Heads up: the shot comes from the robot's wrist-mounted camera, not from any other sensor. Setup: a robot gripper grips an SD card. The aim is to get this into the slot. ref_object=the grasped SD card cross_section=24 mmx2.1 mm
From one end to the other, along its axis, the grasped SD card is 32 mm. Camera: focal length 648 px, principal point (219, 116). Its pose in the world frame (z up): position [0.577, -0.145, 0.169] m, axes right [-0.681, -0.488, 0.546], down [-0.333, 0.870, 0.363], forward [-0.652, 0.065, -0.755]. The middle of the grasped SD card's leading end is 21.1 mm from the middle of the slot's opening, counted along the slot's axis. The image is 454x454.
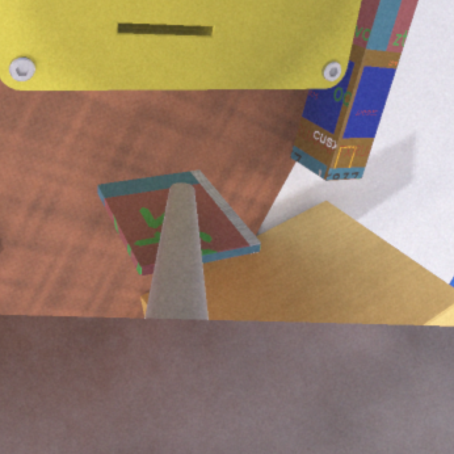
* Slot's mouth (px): (167, 30)
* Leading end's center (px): (149, 180)
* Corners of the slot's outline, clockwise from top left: (118, 23), (213, 26), (212, 36), (117, 33)
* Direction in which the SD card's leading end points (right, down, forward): [-0.40, -0.37, 0.84]
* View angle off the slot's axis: 25°
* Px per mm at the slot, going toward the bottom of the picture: 4.0
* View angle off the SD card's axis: 33°
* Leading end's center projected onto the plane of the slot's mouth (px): (124, 142)
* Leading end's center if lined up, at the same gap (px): (199, 55)
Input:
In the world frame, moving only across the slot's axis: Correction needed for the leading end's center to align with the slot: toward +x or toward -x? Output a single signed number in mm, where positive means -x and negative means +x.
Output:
-6
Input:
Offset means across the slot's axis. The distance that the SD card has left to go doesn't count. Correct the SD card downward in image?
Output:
No
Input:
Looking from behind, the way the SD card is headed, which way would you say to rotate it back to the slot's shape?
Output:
Clockwise.
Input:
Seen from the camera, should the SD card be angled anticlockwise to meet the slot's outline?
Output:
No
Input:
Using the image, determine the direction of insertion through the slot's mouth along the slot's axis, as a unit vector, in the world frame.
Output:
[-0.15, -0.08, -0.99]
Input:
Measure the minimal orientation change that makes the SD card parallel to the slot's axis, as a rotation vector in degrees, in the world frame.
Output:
[0, 0, 0]
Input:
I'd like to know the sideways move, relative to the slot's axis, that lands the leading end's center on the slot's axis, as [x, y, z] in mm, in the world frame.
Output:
[5.9, -30.1, 1.4]
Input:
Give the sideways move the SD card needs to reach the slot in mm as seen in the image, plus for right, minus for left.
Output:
+12 mm
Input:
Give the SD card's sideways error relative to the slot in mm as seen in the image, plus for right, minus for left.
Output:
-12 mm
